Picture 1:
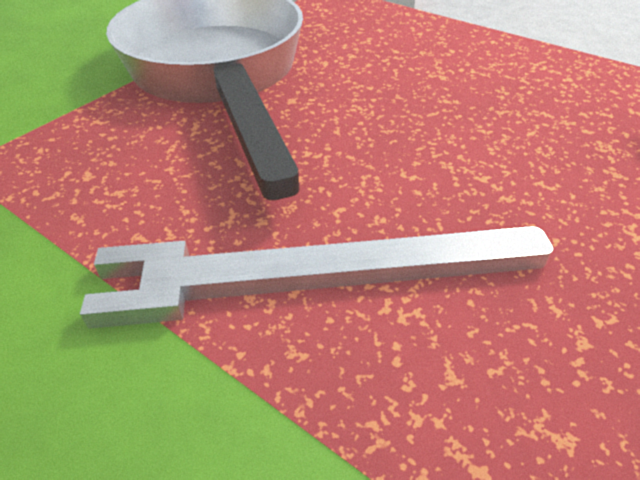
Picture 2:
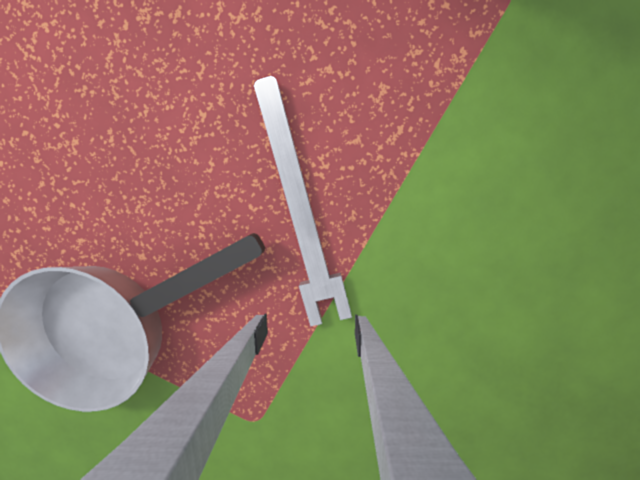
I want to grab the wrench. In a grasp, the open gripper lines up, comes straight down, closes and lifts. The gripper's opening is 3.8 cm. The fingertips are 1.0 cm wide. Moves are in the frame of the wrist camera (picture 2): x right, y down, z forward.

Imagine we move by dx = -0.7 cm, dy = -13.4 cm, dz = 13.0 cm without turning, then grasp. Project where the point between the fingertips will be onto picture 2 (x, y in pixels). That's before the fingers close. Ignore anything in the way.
(308, 135)

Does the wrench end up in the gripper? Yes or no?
No
